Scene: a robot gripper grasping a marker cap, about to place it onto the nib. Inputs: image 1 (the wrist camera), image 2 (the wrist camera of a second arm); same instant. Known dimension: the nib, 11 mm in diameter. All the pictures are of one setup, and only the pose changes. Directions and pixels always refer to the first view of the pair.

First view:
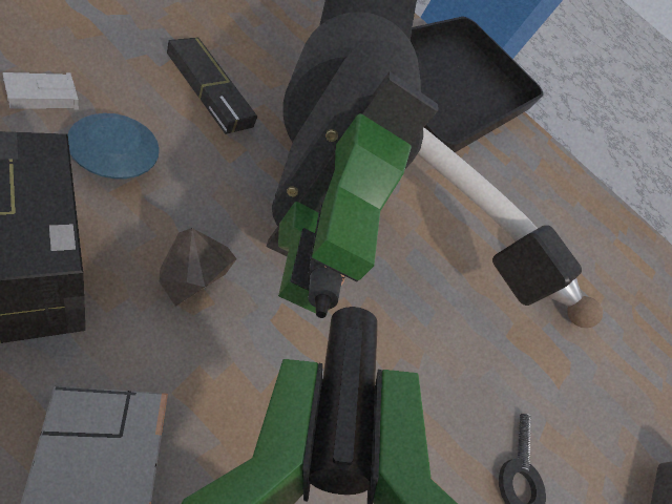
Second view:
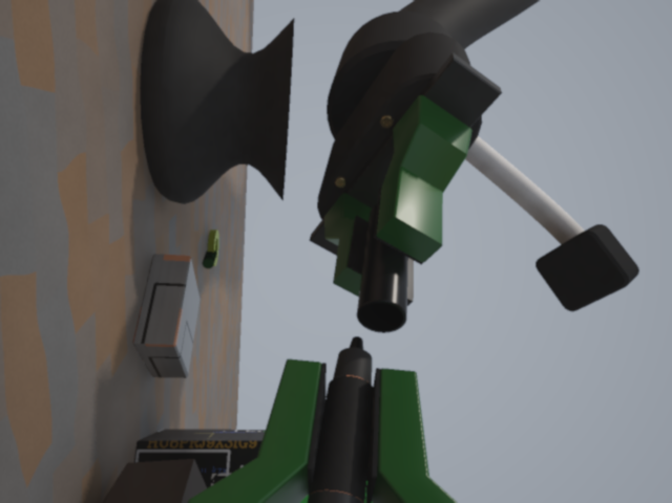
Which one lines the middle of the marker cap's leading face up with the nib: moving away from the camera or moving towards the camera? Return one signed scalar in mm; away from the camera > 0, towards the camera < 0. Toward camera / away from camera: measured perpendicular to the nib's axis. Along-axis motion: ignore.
1.5
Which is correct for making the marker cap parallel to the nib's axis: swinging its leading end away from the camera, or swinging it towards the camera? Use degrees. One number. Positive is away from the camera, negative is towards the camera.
0
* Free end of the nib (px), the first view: [321, 314]
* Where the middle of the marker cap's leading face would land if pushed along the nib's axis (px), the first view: [354, 315]
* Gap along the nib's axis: 2.5 mm

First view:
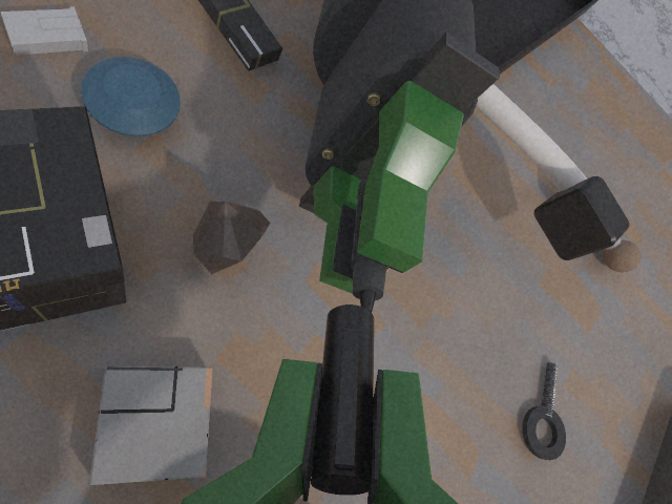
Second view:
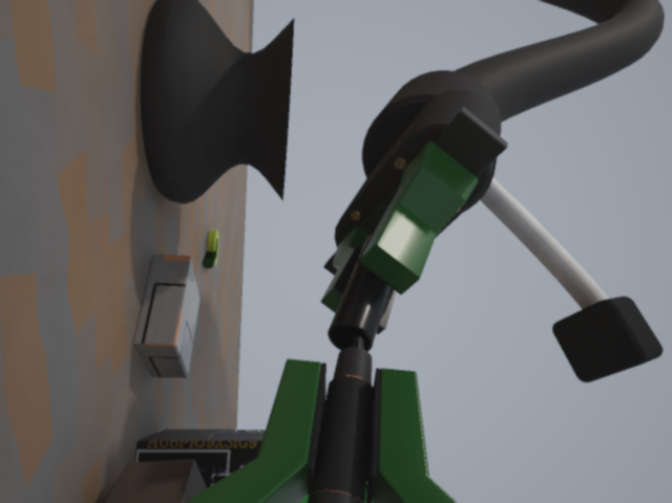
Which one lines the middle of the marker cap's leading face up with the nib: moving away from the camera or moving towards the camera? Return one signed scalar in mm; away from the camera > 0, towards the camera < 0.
-0.1
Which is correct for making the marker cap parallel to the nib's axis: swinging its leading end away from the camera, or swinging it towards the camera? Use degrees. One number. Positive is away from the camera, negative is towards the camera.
-9
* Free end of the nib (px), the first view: [366, 311]
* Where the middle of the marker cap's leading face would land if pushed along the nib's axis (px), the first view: [351, 310]
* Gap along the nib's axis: 2.7 mm
